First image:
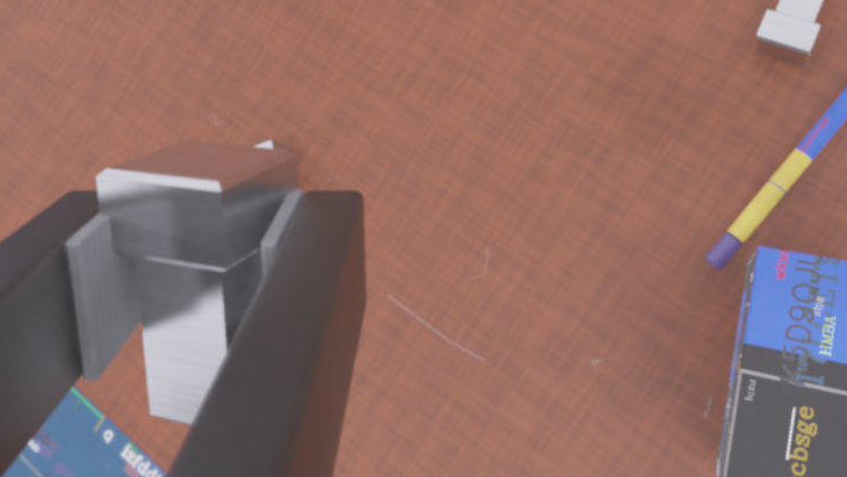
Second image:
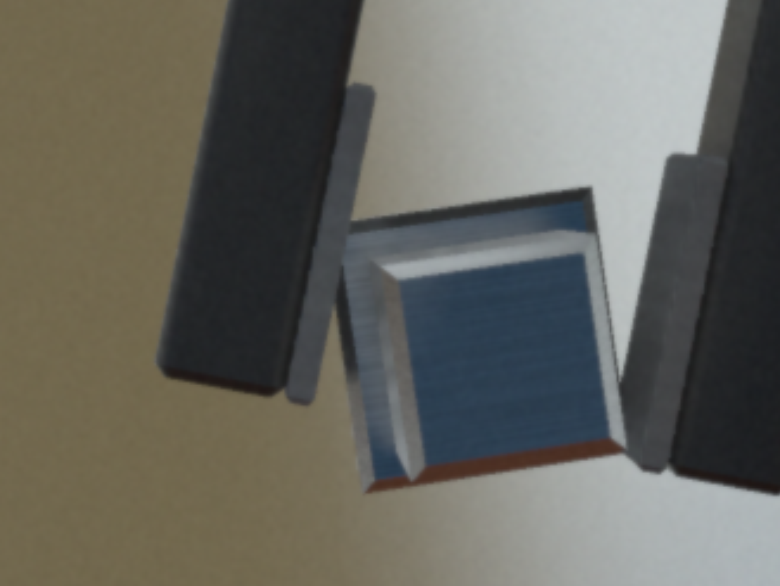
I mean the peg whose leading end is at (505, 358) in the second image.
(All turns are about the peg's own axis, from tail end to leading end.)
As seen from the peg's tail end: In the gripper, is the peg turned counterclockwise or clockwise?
clockwise
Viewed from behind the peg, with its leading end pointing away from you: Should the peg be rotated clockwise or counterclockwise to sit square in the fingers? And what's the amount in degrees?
counterclockwise, 20°
